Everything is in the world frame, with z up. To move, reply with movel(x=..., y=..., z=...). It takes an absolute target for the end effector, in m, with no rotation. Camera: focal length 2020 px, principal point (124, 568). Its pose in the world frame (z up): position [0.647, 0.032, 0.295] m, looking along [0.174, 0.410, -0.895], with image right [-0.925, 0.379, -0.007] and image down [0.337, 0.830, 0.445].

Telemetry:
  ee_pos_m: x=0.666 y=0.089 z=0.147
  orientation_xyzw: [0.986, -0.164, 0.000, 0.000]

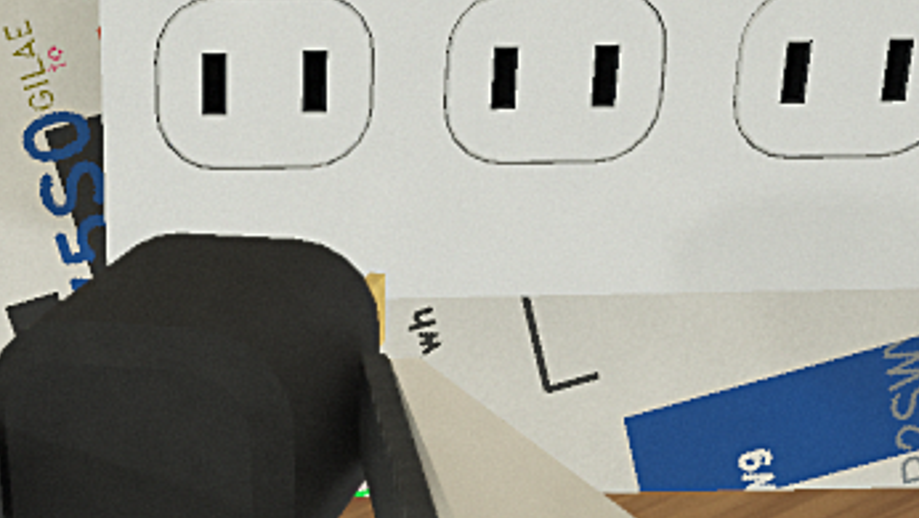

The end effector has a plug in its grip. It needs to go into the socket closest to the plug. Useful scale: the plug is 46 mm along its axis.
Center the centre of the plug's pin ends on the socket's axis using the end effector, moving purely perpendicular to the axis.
movel(x=0.665, y=0.088, z=0.147)
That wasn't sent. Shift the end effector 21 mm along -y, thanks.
movel(x=0.666, y=0.068, z=0.147)
